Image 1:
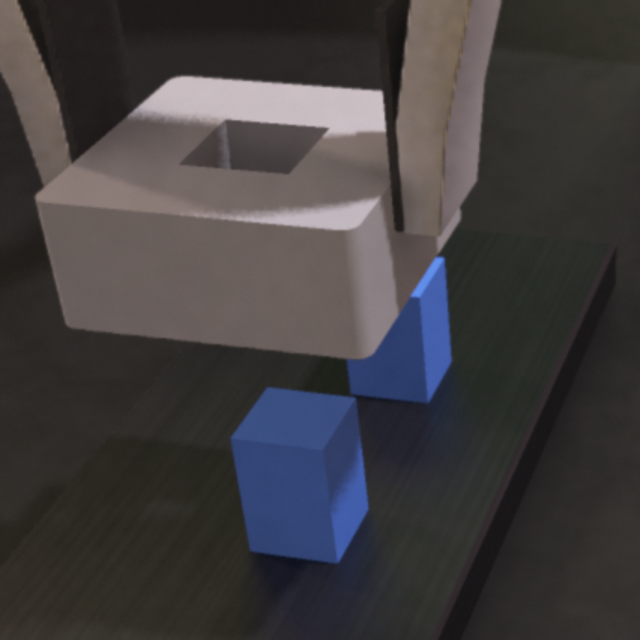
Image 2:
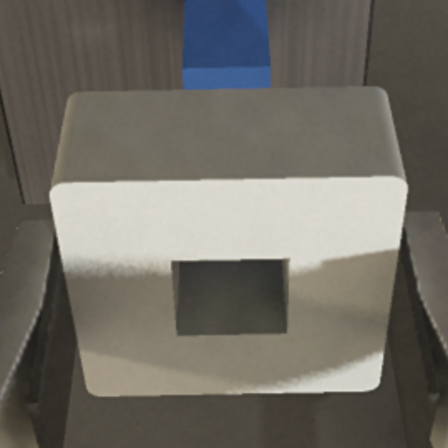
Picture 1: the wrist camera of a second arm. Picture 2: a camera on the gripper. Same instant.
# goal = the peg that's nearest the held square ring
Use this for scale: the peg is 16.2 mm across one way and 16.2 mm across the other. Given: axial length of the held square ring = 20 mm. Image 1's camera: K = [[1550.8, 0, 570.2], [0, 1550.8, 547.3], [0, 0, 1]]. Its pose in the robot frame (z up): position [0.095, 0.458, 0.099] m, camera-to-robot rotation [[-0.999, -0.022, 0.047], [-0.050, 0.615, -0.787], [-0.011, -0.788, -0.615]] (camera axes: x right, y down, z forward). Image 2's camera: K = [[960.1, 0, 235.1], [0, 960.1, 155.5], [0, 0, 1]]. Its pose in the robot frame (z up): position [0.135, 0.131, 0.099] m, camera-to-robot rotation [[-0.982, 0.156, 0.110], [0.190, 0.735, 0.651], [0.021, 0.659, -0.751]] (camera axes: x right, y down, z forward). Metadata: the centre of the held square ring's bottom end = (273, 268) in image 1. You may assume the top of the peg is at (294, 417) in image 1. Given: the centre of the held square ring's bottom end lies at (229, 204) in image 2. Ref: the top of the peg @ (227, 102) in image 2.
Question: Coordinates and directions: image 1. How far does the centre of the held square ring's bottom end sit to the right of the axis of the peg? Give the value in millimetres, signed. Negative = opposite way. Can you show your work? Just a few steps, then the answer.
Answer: Leading end at (273, 268), peg at (294, 417)
Gap along the axis ≈ 27.9 mm
Pushed straight on, it lands at (295, 416)
Its miss has a component of 0.8 px to the right
Scale that way ≈ 5.99 px/mm
Offset = 0.8 / 5.99 = 0.1 mm
Answer: +0.1
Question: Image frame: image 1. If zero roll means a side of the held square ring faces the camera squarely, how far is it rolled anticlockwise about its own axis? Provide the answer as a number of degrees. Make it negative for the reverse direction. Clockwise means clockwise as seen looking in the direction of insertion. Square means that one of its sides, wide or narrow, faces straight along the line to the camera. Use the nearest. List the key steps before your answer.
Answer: Across its leading end, its midline runs from (132, 254) to (420, 283)
Square to the camera, that would run from (116, 286) to (425, 251)
So it's rolled about 26° clockwise
Answer: -26
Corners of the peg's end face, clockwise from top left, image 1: (267, 387), (355, 397), (322, 450), (230, 438)
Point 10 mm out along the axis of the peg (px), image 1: (286, 366)
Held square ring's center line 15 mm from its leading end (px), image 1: (260, 179)
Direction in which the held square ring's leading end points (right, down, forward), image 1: [0.02, 0.79, 0.61]
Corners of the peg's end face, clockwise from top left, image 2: (182, 68), (270, 66), (269, 134), (186, 136)
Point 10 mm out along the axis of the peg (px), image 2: (228, 136)
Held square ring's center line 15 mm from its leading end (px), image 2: (230, 271)
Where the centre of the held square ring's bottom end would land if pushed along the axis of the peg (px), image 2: (227, 101)
